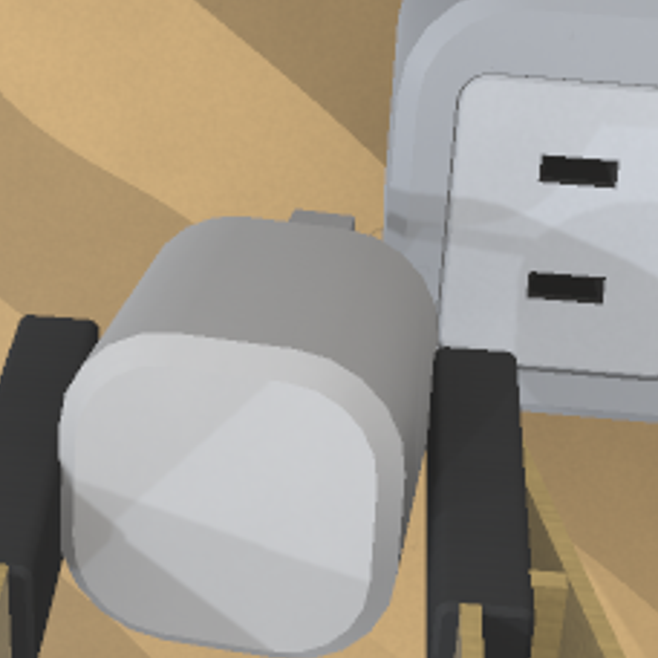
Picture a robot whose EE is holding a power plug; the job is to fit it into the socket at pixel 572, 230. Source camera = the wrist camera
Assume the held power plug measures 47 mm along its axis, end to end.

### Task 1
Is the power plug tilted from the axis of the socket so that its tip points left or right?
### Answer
right
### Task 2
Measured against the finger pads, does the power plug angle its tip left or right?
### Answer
right
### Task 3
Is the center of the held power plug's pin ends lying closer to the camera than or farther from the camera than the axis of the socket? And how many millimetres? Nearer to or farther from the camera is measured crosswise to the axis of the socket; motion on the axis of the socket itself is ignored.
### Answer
farther, 3.5 mm
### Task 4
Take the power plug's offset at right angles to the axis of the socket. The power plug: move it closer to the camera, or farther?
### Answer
Closer
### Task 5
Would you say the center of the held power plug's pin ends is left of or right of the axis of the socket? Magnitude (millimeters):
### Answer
left, 25.7 mm
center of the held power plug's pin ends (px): (321, 276)
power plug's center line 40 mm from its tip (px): (239, 468)
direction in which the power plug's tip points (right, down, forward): [0.19, -0.22, 0.96]
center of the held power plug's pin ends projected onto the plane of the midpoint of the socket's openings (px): (321, 273)
